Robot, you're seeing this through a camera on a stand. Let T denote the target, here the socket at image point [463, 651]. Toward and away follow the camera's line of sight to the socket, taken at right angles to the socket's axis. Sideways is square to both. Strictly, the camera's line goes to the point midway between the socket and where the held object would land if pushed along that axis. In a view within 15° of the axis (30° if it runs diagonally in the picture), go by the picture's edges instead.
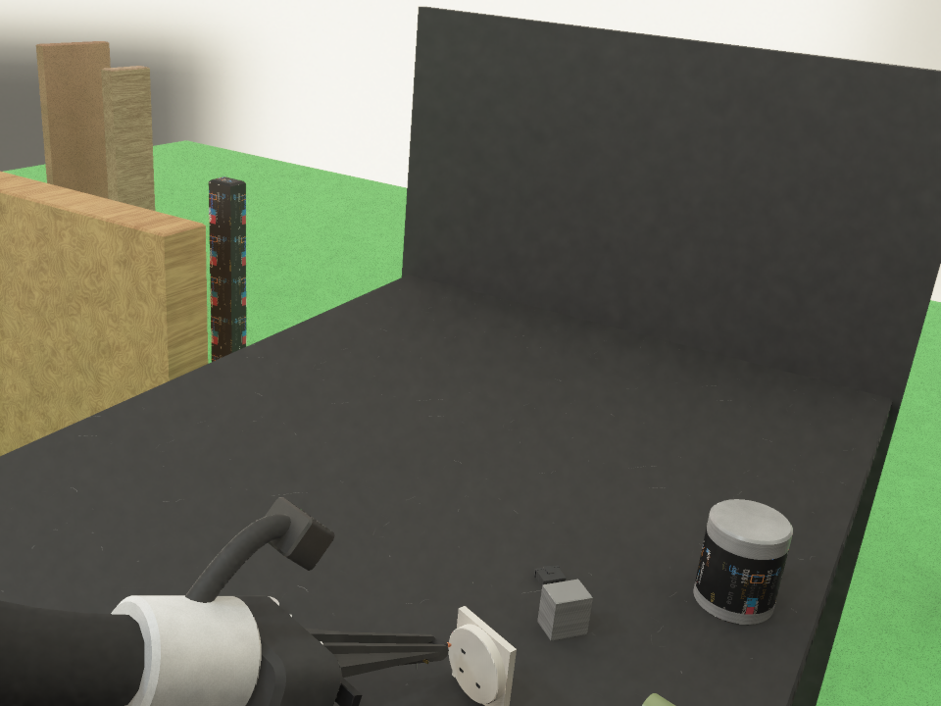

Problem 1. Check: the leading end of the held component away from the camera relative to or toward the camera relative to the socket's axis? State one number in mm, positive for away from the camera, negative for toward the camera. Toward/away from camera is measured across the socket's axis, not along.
0.0

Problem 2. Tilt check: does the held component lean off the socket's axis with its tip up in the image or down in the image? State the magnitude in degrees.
Can't tell exactly from this view: probably between 22° up and 23° down. I'd look again from closer, or from another side.

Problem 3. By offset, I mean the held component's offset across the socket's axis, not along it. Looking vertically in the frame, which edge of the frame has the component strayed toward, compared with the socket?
The top edge

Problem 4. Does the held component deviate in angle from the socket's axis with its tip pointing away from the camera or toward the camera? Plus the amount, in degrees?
Unclear from this view: somewhere between 6° toward and 39° away. I'd look again from closer, or from another side.

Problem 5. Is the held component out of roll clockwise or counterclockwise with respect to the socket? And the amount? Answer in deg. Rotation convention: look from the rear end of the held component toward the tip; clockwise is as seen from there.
Hard to tell from this view: somewhere between 11° clockwise and 61° counterclockwise. A closer look or another angle would help.
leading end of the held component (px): (449, 644)
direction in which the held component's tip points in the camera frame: [0.76, -0.06, 0.65]
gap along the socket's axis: 7.5 mm
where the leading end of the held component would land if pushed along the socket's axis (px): (458, 640)
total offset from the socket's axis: 7.9 mm
